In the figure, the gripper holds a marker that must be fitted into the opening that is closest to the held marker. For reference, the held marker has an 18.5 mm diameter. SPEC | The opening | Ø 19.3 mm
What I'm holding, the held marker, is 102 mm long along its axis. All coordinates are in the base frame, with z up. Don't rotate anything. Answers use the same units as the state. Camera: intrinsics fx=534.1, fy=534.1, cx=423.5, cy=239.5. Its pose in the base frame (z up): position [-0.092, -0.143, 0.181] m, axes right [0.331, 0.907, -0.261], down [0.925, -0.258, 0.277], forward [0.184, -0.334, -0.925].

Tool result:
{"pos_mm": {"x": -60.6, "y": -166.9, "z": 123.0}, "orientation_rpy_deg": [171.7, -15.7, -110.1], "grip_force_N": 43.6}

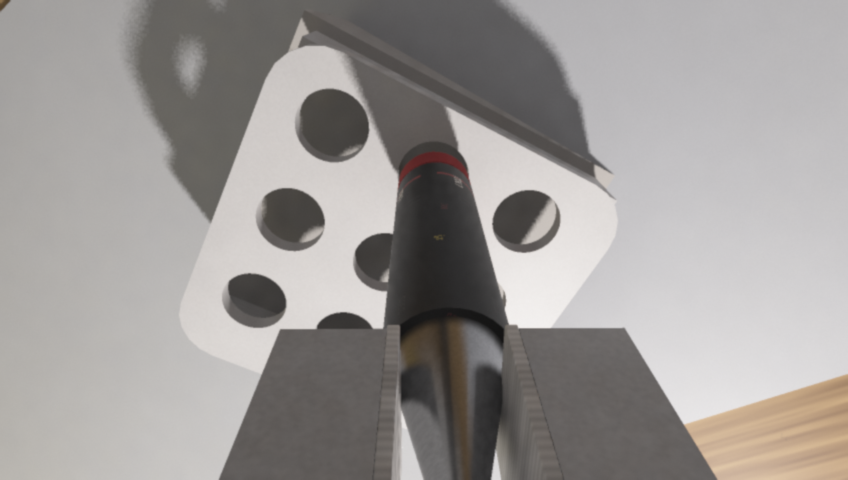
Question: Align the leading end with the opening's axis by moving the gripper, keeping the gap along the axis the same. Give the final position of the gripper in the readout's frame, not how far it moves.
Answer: {"x": -60.8, "y": -166.8, "z": 123.0}
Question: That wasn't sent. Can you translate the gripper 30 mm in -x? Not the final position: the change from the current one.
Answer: {"x": -30.0, "y": 0.0, "z": 0.0}
